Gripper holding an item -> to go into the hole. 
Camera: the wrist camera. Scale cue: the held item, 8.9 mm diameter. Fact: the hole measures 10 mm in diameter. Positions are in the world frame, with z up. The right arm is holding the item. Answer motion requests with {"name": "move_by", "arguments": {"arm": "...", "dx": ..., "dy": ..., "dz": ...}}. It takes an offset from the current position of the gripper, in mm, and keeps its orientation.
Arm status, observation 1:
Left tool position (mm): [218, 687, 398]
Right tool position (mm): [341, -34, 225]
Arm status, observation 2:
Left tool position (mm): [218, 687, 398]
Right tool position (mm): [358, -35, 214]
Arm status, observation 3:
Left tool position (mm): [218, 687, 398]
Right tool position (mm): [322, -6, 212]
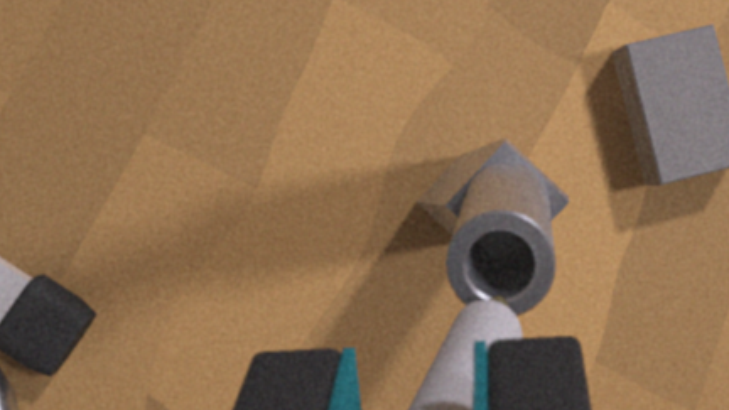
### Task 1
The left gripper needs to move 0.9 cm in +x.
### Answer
{"name": "move_by", "arguments": {"arm": "left", "dx": 9, "dy": 0, "dz": 0}}
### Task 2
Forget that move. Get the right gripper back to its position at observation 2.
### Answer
{"name": "move_by", "arguments": {"arm": "right", "dx": 36, "dy": -29, "dz": 2}}
